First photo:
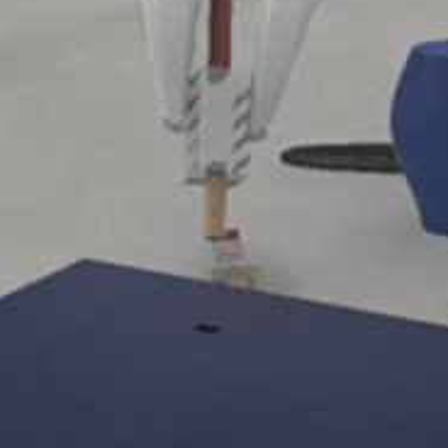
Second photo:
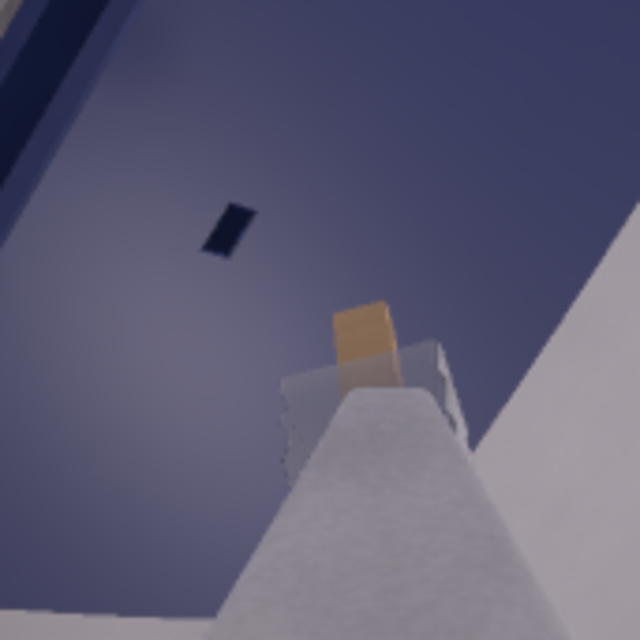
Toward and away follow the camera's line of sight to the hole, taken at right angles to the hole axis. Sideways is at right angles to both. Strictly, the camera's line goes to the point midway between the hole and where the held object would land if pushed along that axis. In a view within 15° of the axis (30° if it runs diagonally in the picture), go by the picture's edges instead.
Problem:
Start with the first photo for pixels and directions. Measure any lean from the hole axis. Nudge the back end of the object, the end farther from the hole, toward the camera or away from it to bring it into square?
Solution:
Toward the camera
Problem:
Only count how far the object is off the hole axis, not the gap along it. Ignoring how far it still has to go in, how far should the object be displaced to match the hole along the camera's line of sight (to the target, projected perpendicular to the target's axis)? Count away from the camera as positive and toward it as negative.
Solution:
+2 mm
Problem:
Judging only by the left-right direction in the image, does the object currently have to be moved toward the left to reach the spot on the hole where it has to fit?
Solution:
Yes
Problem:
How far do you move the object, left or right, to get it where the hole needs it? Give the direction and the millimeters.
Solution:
3 mm left
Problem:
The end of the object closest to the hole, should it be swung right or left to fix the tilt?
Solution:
It should be swung right.
